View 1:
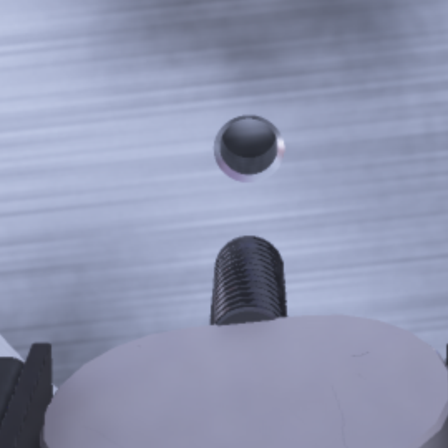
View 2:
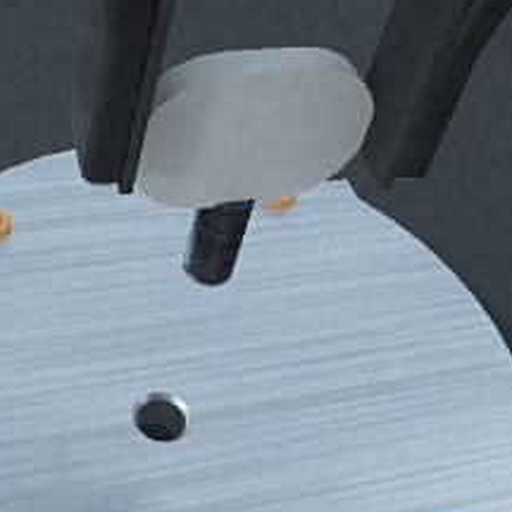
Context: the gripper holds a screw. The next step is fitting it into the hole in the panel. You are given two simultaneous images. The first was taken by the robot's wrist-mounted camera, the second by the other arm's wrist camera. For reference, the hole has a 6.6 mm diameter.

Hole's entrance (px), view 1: (248, 149)
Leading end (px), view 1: (248, 266)
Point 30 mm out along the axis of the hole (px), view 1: (248, 271)
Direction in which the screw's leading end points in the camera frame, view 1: [0.00, -0.16, 0.99]
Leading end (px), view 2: (207, 268)
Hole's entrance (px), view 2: (162, 417)
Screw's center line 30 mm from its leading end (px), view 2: (267, 65)
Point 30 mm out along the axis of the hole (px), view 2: (208, 263)
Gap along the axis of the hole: 29.1 mm
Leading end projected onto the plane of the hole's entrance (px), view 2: (162, 417)
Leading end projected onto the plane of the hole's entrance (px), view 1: (248, 149)
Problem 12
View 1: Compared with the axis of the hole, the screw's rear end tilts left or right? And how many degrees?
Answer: 0°
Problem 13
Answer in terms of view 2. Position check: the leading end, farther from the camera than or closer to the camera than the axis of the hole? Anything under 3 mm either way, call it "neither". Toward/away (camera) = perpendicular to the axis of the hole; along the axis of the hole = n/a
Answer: neither
